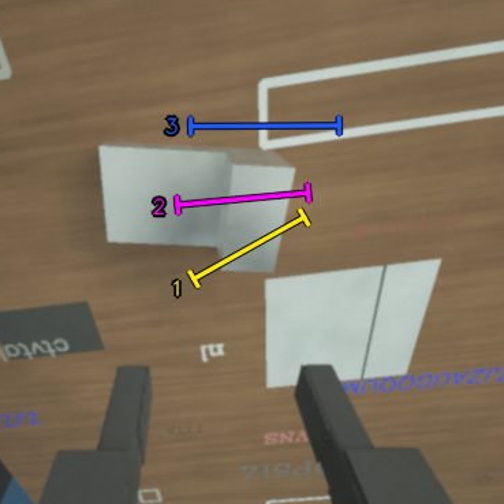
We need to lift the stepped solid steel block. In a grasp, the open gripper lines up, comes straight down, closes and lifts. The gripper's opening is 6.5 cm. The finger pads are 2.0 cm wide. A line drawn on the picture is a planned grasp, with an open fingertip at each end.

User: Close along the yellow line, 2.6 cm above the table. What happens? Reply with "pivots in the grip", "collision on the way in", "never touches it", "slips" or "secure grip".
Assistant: pivots in the grip
